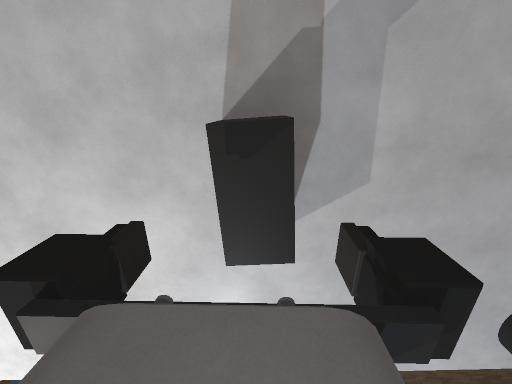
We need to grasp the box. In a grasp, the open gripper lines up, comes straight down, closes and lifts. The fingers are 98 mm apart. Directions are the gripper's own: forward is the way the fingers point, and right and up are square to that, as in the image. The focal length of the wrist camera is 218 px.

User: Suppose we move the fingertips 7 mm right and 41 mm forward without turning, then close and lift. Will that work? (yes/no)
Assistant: no
